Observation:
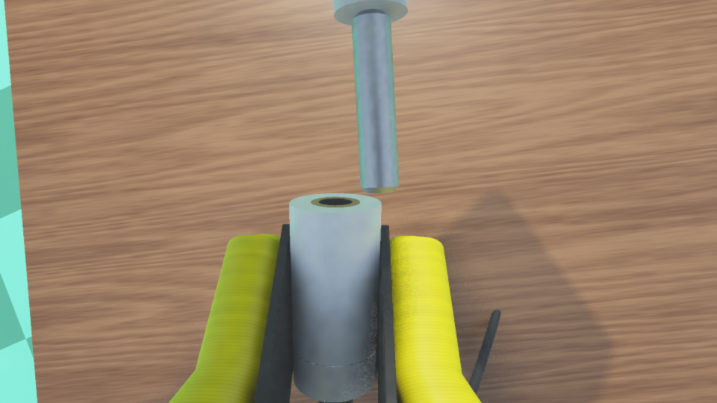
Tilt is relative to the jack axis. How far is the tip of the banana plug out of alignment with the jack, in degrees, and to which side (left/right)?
4 degrees, right
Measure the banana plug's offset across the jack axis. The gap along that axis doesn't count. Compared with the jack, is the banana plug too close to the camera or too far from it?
Too close
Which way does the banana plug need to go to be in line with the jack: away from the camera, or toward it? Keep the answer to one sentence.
It needs to go away from the camera.
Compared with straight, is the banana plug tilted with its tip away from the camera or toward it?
It's tilted with its tip toward the camera.
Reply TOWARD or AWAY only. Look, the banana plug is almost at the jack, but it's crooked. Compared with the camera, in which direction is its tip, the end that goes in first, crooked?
TOWARD
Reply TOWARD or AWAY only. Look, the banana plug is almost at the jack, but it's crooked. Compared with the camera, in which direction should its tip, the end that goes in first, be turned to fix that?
AWAY
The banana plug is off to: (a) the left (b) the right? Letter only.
b
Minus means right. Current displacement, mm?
-5 mm
